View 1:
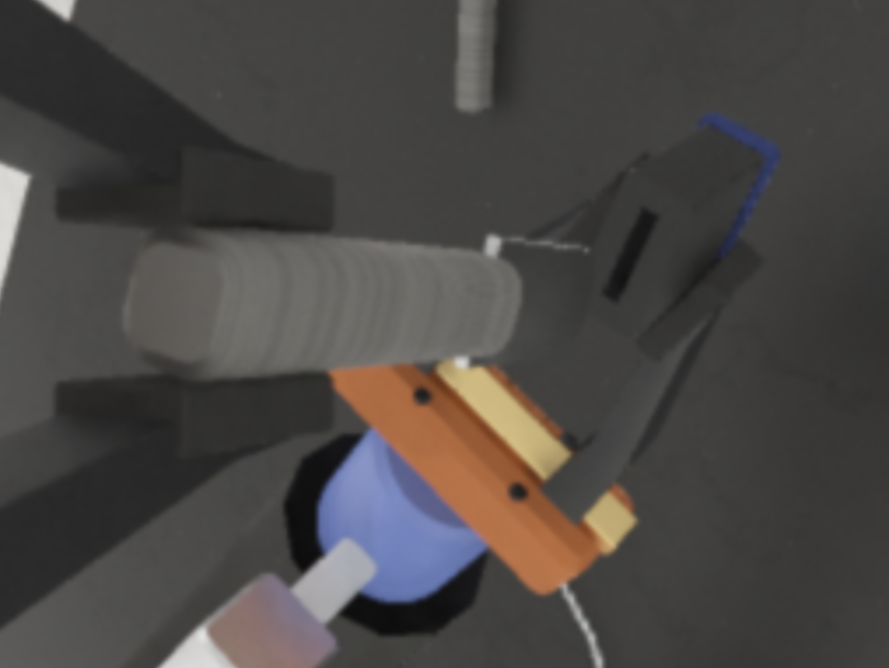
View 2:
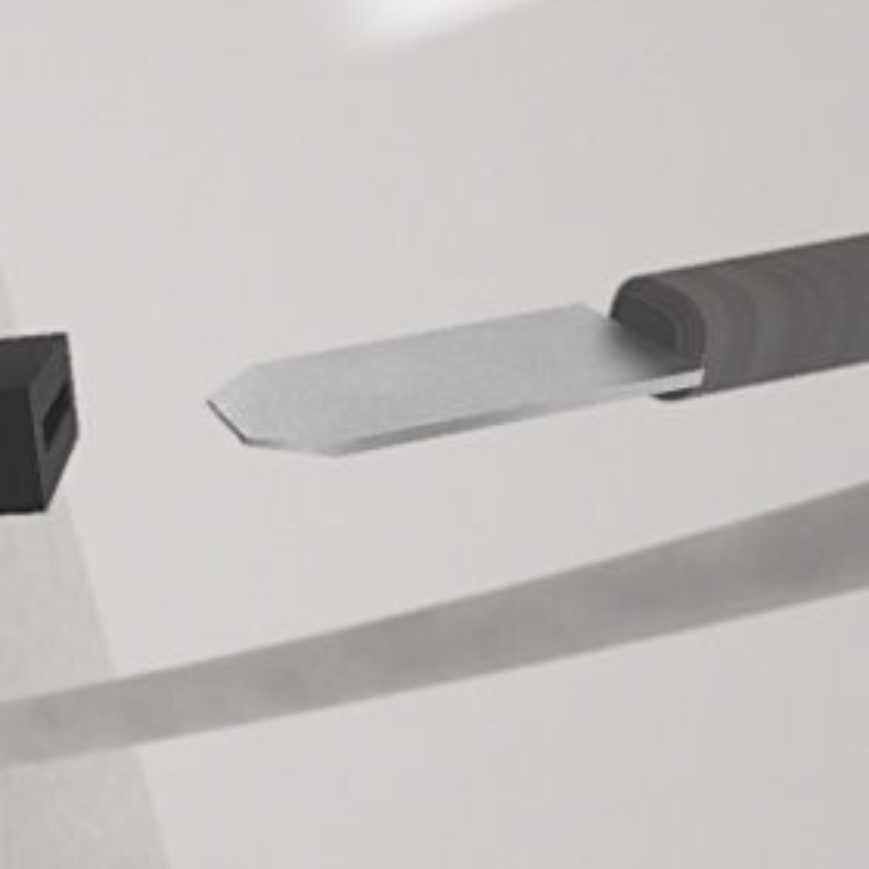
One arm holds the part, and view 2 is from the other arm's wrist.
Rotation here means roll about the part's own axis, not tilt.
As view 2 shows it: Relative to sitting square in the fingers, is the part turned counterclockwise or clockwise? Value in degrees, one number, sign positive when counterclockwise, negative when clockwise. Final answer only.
16
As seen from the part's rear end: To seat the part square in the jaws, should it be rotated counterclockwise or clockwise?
counterclockwise
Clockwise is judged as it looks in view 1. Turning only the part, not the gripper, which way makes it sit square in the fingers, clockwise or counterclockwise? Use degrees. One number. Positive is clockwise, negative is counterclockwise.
-16
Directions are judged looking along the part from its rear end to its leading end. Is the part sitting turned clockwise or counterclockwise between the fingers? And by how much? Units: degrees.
clockwise, 16°
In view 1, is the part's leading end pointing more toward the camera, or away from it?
away
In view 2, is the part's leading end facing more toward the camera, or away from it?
toward
